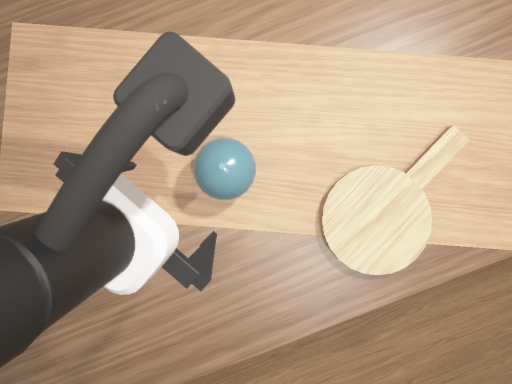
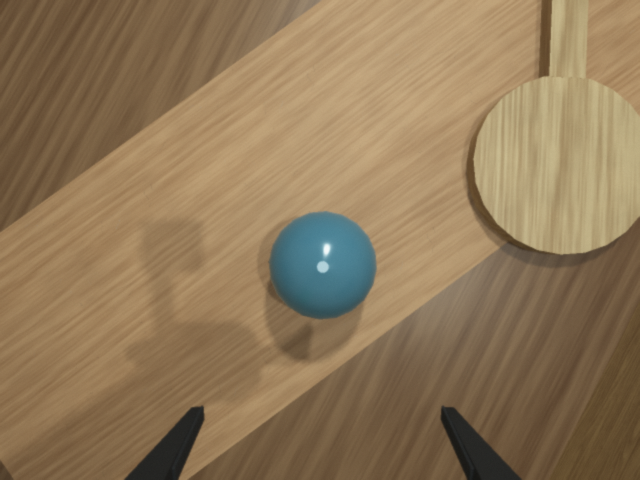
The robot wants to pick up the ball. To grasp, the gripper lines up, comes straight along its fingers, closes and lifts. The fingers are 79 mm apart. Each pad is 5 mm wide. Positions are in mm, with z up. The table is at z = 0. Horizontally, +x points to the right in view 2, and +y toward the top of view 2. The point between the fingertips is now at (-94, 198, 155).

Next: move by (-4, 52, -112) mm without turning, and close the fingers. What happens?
It's held firmly, and lifts cleanly.
